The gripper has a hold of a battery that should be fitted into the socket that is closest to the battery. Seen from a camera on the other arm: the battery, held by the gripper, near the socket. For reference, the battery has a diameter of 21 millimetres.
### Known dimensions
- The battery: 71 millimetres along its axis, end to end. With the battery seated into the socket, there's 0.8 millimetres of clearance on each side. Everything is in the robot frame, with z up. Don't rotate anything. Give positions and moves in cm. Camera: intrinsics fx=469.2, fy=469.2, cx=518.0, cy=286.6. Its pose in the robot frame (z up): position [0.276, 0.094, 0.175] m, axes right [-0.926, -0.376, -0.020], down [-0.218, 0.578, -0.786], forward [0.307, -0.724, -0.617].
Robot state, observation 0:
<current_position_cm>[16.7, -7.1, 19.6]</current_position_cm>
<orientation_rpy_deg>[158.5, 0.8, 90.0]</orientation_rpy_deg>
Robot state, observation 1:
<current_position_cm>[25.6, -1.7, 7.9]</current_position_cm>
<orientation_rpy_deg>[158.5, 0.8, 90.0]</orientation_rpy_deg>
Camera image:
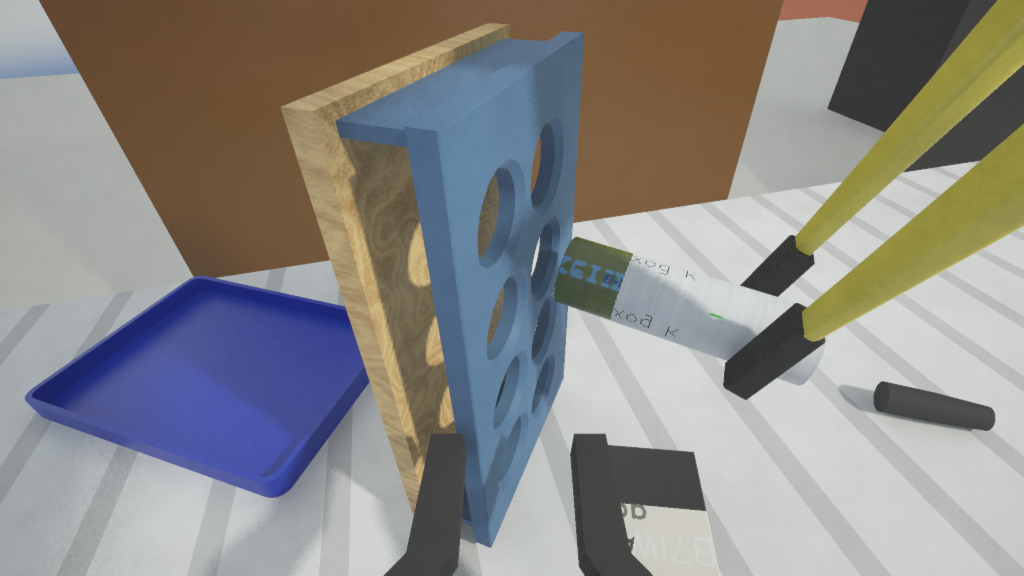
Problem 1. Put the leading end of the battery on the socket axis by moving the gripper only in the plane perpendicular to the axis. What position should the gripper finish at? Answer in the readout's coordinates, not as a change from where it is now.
[25.6, -1.7, 8.1]

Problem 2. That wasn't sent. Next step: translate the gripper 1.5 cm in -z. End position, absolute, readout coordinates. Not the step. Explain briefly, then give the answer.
Now at [25.6, -1.7, 7.9]
Move by [0.0, 0.0, -1.5]
x: 25.6 + 0.0 = 25.6
y: -1.7 + 0.0 = -1.7
z: 7.9 - 1.5 = 6.4
Answer: [25.6, -1.7, 6.4]

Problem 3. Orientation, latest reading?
[158.5, 0.8, 90.0]
